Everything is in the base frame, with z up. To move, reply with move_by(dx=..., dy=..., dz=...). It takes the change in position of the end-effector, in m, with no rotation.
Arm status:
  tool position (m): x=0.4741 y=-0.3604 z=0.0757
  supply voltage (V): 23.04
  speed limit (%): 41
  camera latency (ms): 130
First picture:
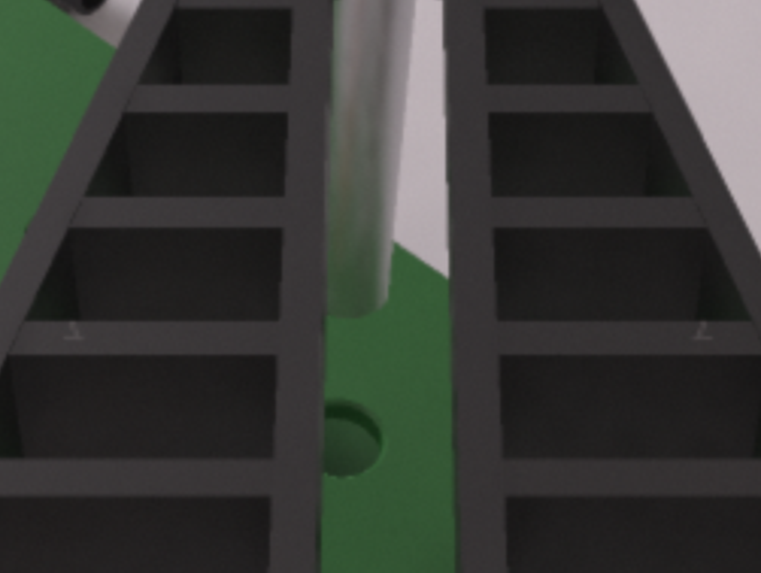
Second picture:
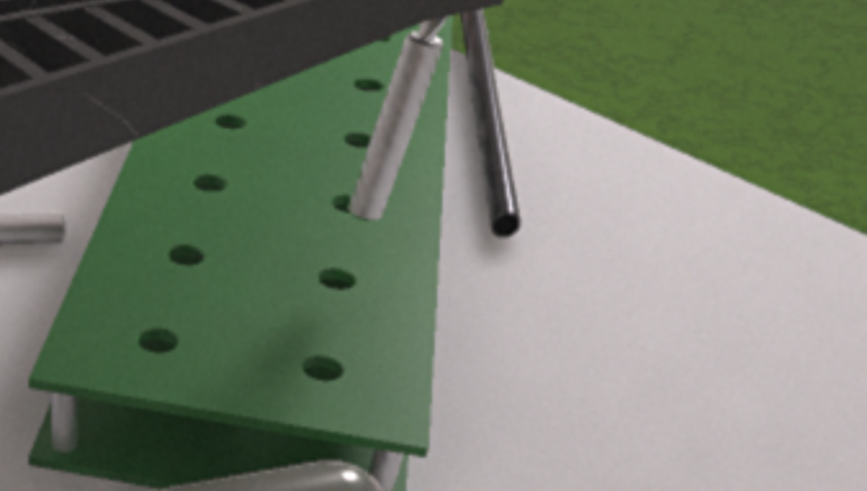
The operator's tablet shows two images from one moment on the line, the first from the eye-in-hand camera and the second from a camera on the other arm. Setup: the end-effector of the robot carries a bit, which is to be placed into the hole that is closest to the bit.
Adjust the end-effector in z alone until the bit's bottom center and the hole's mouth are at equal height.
move_by(dx=0.0000, dy=0.0000, dz=-0.0123)
